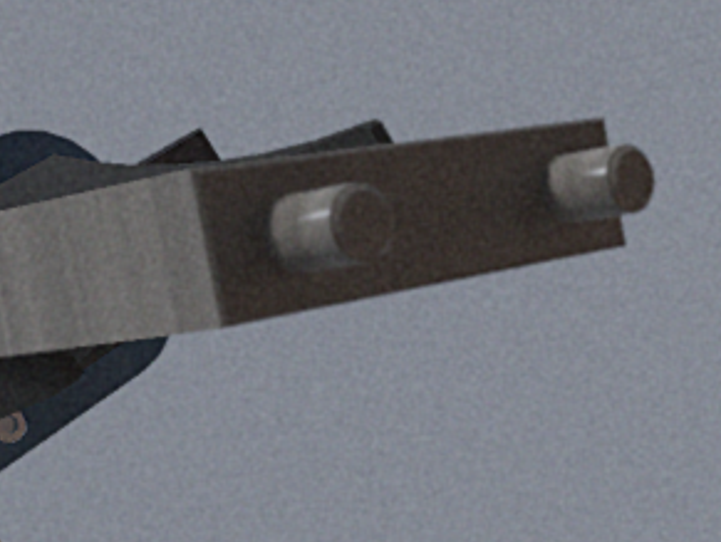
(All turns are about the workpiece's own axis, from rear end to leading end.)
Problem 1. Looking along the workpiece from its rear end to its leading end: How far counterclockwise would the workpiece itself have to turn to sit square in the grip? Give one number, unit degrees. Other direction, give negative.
-20
